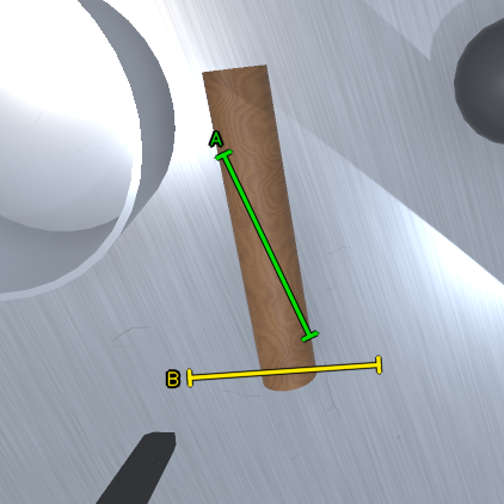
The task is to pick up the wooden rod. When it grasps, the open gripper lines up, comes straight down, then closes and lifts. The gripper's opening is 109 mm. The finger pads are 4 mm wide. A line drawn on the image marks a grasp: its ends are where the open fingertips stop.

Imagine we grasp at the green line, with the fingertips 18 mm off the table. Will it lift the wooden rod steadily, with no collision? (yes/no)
no
